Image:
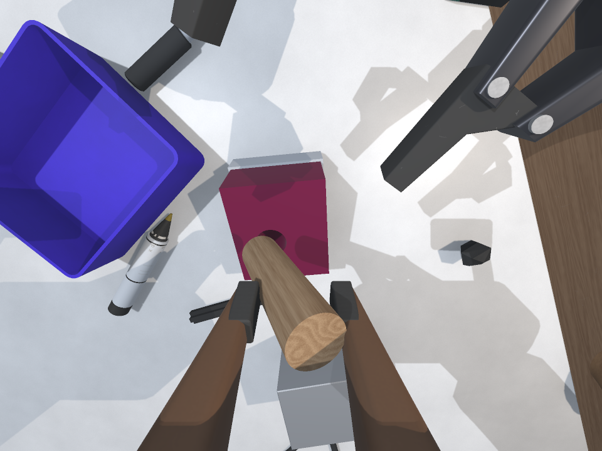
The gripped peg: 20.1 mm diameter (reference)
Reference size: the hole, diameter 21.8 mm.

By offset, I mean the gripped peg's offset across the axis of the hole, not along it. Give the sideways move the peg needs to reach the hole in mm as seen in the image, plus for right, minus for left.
+5.3 mm
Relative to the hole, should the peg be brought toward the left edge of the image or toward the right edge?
It should be brought toward the right edge.
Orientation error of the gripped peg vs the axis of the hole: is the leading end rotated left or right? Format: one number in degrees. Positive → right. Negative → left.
-18
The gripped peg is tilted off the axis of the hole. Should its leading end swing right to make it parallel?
Yes
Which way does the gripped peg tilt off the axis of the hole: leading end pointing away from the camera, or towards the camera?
Away
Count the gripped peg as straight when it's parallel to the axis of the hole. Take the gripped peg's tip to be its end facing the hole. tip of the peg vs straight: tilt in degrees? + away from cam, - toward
+18°
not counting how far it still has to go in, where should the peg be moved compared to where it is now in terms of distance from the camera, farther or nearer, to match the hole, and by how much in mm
farther, 19.5 mm
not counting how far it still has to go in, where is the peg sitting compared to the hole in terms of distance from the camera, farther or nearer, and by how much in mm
nearer, 19.5 mm
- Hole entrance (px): (271, 242)
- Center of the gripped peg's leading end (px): (260, 253)
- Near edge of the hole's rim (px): (273, 230)
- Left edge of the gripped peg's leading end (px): (242, 252)
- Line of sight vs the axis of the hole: 36°
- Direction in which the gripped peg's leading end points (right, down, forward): [-0.37, -0.28, 0.88]
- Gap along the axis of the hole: 38.1 mm
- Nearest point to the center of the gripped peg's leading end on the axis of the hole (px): (266, 280)
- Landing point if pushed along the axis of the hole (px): (267, 218)
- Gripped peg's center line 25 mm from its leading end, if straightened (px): (254, 286)
